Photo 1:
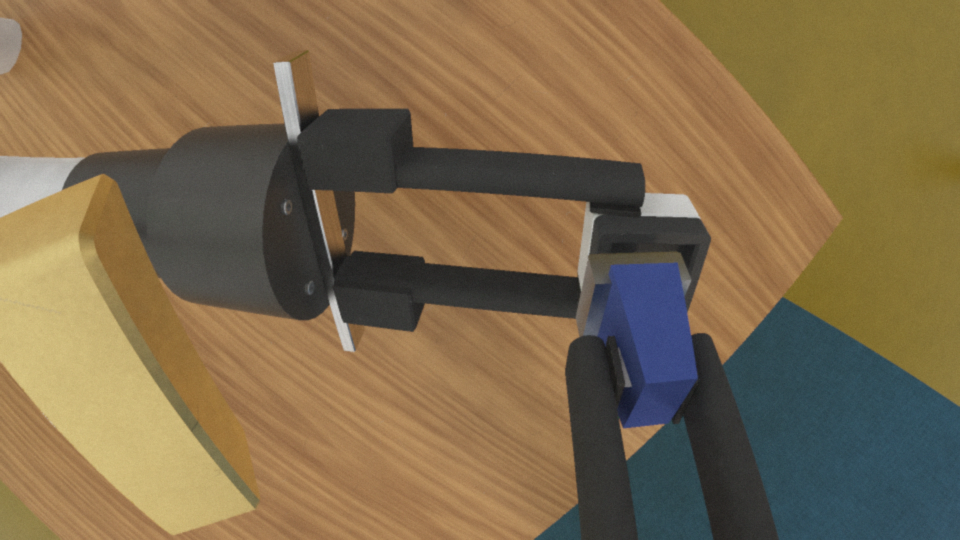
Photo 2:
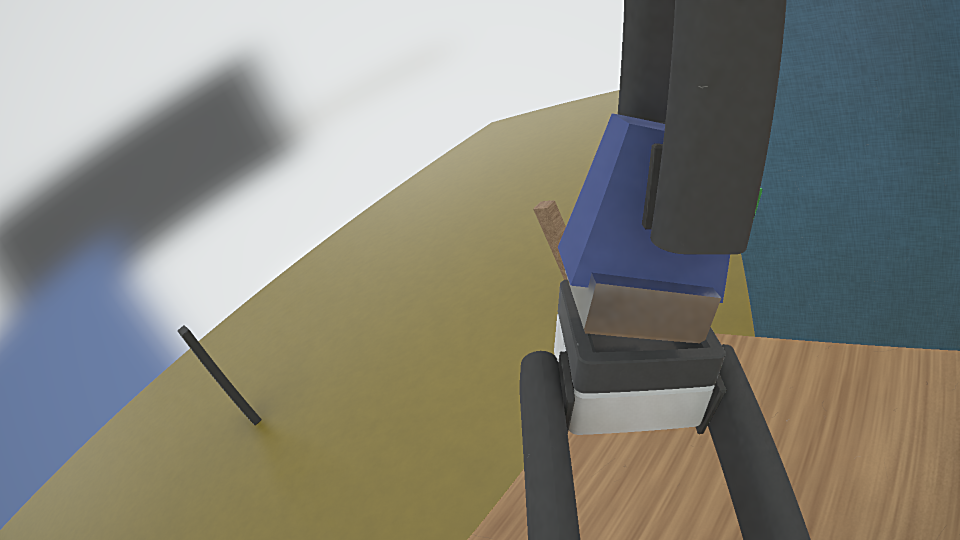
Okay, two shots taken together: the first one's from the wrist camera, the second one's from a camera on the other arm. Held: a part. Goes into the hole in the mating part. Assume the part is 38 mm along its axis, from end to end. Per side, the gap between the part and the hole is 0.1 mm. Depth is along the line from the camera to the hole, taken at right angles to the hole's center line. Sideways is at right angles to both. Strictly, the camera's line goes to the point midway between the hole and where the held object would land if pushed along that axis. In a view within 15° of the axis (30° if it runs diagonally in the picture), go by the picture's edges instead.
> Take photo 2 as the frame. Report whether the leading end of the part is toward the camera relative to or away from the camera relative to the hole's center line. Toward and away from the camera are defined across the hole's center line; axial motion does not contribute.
toward

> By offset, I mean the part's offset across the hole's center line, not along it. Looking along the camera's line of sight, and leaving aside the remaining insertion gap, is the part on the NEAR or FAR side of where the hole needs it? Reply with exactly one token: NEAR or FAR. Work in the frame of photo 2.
NEAR

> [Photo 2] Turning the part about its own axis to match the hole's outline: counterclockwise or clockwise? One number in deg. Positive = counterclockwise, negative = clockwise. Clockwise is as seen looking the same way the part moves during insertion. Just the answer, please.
0

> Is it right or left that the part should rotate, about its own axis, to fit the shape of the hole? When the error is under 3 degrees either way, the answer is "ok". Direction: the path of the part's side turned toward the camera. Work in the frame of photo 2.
ok

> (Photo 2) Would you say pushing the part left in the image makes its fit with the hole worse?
Yes

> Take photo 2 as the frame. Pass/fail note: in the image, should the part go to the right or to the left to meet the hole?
To the right

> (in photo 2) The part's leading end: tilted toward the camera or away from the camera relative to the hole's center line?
toward

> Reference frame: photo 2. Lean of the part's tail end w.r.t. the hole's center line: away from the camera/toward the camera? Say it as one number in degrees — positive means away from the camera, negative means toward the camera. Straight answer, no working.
6

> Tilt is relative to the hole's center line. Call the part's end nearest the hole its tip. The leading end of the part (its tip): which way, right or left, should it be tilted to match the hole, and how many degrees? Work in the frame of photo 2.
Right, 6°

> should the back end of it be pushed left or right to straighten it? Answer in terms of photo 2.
left

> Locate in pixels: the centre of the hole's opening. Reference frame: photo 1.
[647, 280]

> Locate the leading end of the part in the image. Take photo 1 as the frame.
[625, 283]

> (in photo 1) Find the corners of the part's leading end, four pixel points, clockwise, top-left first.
[589, 254], [676, 251], [655, 308], [577, 312]

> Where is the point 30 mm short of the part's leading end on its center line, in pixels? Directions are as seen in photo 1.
[650, 375]

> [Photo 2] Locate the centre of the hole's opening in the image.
[638, 314]

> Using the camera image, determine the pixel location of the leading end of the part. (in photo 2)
[629, 307]

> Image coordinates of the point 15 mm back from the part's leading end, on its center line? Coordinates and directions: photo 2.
[647, 242]

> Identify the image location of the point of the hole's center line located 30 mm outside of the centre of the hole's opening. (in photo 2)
[657, 197]

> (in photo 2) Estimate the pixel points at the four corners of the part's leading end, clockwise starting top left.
[566, 274], [662, 286], [699, 343], [585, 333]

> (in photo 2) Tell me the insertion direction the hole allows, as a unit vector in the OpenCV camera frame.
[0.00, 0.87, 0.49]

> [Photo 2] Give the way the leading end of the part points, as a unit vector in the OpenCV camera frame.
[-0.14, 0.89, 0.44]

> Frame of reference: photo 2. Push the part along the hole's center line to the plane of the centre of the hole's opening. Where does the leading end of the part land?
[623, 340]

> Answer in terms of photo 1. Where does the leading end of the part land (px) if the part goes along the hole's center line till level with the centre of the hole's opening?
[619, 263]
